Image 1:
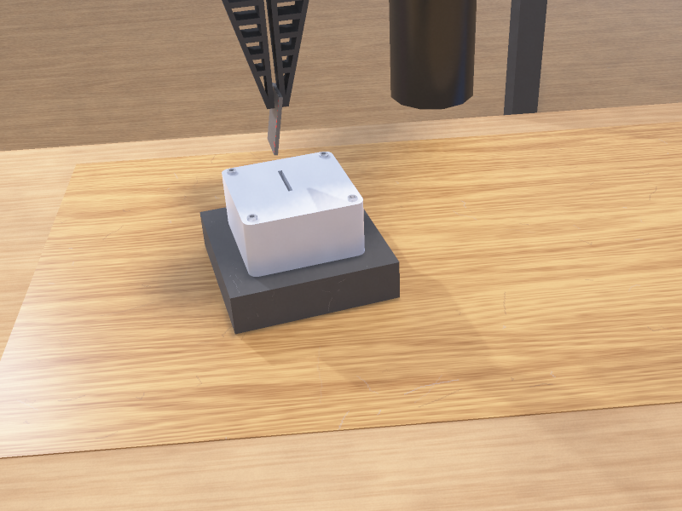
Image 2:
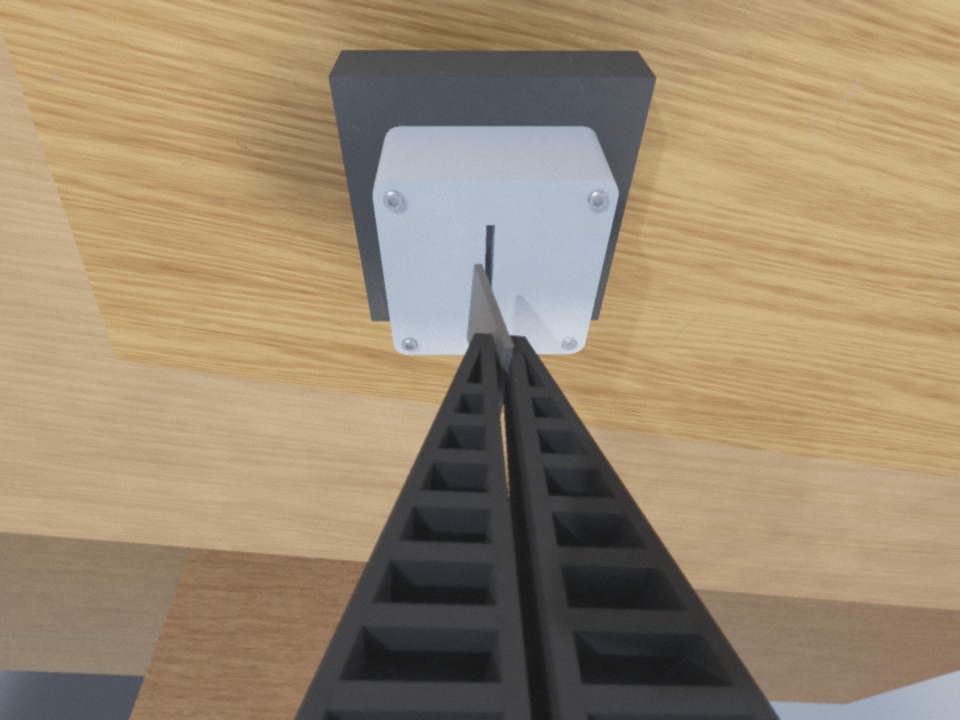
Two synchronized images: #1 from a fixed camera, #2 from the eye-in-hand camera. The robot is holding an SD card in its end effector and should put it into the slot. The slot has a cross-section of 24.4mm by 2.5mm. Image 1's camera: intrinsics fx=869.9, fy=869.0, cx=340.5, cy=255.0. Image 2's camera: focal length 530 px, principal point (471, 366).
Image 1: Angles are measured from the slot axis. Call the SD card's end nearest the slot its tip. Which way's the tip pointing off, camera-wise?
Toward the camera.

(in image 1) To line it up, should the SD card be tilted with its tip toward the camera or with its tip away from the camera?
Tilt it 5.3° with its tip away from the camera.

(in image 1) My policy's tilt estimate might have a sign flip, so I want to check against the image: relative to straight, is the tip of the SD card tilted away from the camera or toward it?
The tip is tilted toward the camera.

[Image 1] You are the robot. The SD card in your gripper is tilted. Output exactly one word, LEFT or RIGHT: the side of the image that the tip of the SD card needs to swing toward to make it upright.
RIGHT

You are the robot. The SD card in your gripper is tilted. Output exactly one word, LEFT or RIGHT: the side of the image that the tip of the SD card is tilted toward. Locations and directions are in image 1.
LEFT

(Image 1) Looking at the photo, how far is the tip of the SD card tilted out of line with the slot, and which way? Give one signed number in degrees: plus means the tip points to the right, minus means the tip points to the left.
-9.5°

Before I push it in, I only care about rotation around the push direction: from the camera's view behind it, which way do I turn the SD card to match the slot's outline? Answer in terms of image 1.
Counterclockwise

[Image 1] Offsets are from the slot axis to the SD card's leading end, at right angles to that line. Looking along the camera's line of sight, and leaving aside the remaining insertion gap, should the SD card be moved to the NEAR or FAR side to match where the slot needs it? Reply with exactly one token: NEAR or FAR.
NEAR

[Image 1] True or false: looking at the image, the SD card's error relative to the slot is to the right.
False

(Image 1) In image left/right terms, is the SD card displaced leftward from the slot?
Yes

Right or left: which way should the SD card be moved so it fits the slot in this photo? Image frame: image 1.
right
